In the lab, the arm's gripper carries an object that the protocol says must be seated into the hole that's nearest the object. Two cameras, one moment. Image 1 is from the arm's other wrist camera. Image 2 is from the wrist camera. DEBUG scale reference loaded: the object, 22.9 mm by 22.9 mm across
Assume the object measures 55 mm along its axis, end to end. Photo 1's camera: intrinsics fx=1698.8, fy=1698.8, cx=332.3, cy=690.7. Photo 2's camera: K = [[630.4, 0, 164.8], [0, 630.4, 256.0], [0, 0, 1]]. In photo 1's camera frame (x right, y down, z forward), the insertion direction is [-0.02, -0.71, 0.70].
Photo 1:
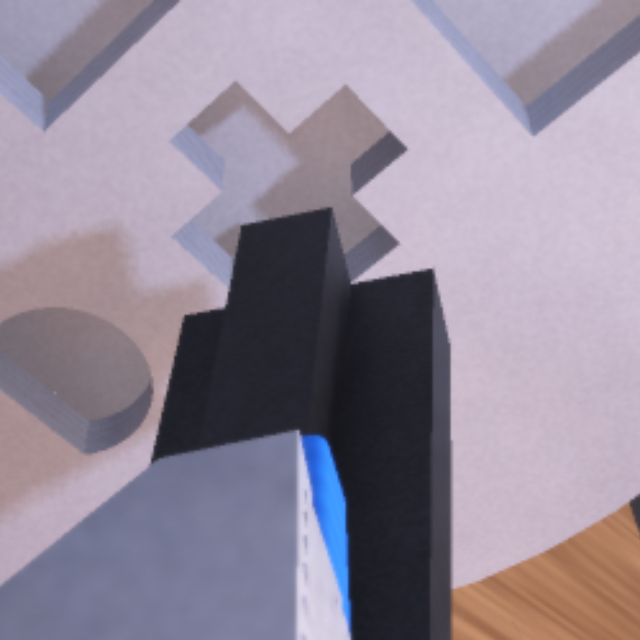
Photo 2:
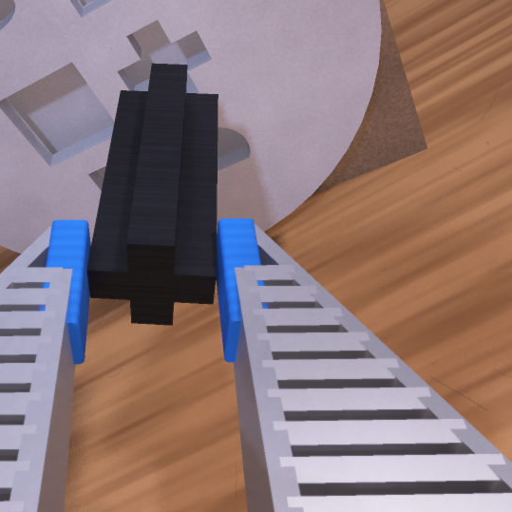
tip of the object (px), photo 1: (317,331)
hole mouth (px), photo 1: (287,193)
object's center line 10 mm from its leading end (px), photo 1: (311,390)
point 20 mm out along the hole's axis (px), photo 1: (287,304)
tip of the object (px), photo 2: (169,106)
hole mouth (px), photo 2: (164,65)
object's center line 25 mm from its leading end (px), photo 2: (162,176)
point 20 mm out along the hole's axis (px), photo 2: (165,106)
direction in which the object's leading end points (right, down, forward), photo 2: [0.06, -0.75, 0.66]
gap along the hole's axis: 24.3 mm
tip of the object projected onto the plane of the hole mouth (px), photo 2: (166,56)
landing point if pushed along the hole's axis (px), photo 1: (314,194)

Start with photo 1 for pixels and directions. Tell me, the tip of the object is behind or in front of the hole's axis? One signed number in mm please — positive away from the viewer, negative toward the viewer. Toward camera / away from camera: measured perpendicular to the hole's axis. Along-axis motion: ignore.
0.1

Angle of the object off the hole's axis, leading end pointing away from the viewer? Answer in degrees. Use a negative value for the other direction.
3.8

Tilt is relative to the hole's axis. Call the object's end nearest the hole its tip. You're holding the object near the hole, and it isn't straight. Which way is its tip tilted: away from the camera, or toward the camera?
away

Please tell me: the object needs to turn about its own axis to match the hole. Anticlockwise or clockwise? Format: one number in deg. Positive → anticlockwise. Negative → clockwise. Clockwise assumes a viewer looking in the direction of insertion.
28.9

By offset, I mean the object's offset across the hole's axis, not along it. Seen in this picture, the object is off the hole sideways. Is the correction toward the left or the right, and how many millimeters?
Toward the left, 2.7 mm

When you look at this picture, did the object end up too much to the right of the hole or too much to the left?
right

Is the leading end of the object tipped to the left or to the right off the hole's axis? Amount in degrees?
3.9° right

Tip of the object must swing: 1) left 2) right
1

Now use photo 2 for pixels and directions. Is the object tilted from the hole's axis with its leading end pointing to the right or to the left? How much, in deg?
4.8° right

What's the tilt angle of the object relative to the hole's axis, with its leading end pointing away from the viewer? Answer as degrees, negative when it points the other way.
-2.7

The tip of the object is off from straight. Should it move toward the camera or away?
away
